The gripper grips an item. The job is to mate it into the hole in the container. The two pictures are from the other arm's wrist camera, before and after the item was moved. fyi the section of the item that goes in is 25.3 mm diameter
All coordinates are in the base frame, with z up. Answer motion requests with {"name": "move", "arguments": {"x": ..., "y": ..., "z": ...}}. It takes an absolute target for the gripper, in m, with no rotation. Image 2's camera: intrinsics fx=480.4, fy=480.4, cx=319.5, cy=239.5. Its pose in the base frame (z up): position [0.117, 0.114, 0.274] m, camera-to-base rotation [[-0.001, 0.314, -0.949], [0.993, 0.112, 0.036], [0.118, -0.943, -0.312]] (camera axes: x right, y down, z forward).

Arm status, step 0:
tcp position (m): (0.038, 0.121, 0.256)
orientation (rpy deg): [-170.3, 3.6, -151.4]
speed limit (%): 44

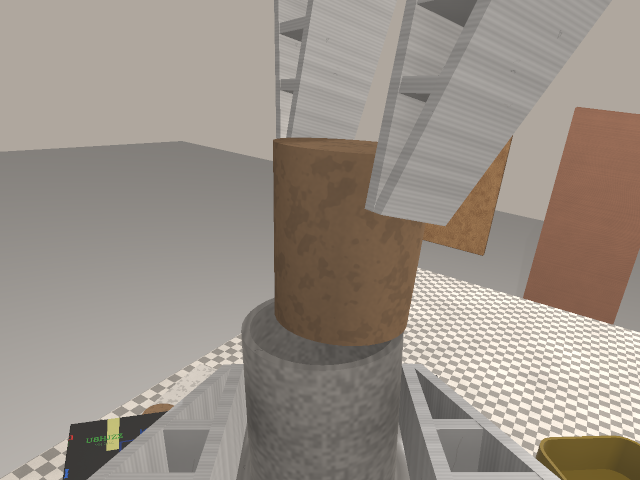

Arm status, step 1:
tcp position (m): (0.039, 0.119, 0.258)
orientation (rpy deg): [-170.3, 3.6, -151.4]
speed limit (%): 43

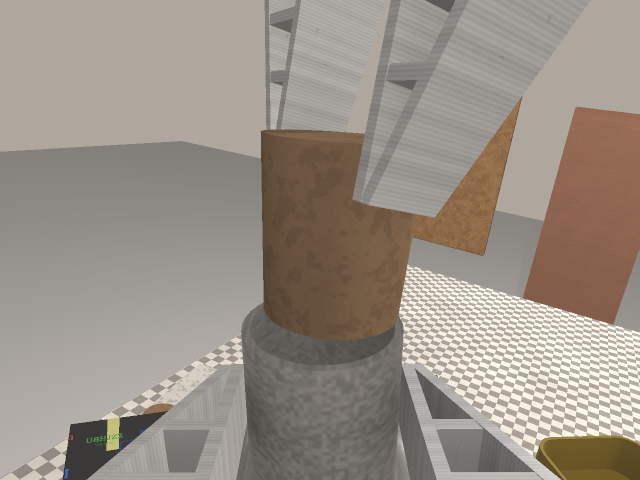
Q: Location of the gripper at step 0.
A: (0.038, 0.121, 0.256)
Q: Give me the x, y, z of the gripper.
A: (0.039, 0.119, 0.258)
